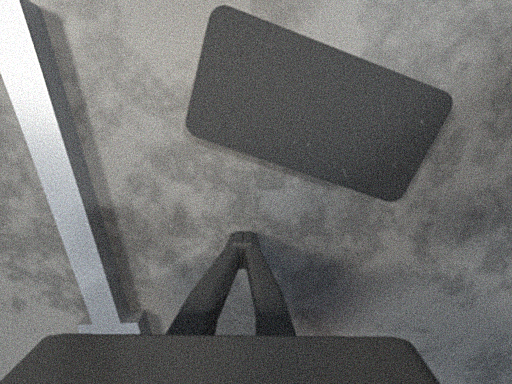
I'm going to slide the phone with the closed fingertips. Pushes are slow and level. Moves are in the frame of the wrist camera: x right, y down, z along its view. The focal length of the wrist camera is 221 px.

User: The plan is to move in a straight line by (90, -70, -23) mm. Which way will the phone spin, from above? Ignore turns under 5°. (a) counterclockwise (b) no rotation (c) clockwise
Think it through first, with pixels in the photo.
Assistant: The push goes from (244, 243) to (384, 141).
In the photo, it goes mostly right.
The center of mass is at (315, 115).
The push's line passes below the center of mass.
Pushing right, below the center of mass, turns it counterclockwise.
Answer: a
